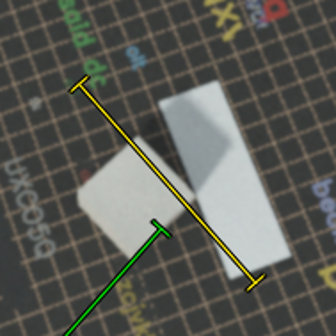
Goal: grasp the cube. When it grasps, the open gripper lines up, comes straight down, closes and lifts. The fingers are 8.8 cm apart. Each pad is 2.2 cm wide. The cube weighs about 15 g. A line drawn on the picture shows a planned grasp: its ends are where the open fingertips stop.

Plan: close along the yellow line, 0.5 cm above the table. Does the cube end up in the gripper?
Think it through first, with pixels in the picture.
Open fingertips: (79, 84) and (255, 282)
Way in: clear.
The fingers overlap it by 2.1 cm from their tips.
Width at the pads: 2.4 cm
Once gripped, the pads press on it head-on.
Weight: about 15 g
Center of mass: (134, 200), 1.0 cm horizontally from the middle of where it's gripped
The pads can hold that.
Answer: Yes
